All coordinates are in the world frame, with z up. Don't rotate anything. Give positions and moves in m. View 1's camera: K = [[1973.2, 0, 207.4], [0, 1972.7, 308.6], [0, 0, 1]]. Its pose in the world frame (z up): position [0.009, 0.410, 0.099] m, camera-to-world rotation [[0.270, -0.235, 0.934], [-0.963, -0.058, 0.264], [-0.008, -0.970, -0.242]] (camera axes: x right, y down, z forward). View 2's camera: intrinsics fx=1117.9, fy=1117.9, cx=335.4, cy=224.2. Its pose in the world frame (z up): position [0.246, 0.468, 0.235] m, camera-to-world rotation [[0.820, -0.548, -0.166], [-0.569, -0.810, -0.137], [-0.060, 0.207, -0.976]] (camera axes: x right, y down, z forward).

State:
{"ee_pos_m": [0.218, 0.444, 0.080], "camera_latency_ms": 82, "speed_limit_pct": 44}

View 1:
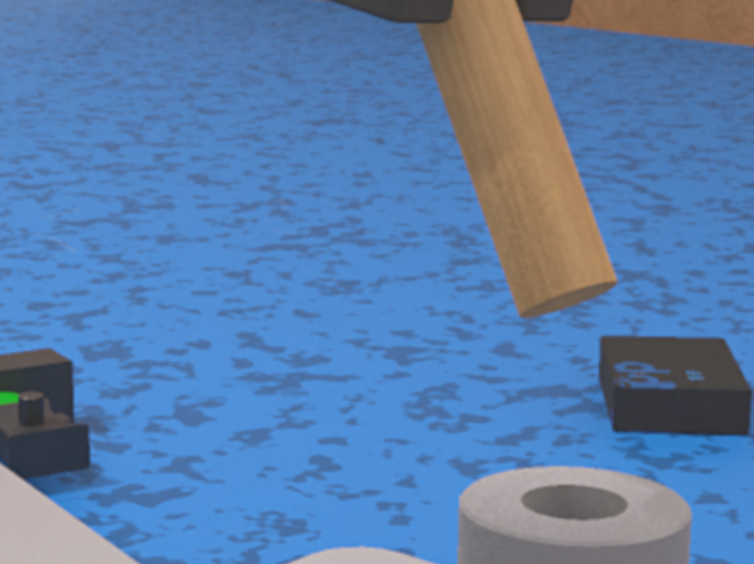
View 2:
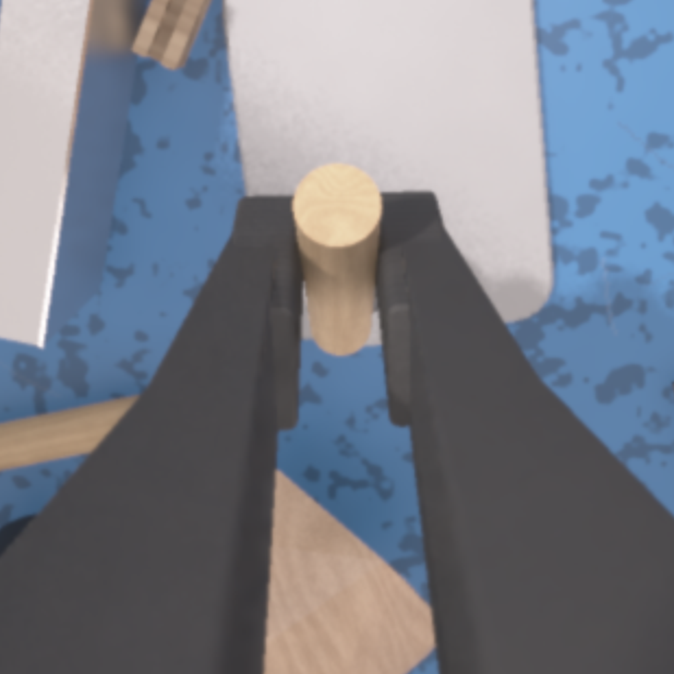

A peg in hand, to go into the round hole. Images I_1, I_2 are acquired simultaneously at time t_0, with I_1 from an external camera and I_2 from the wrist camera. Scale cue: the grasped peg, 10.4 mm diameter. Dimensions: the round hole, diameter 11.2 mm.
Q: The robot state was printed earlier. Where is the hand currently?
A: [0.218, 0.444, 0.080]
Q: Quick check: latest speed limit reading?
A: 44%
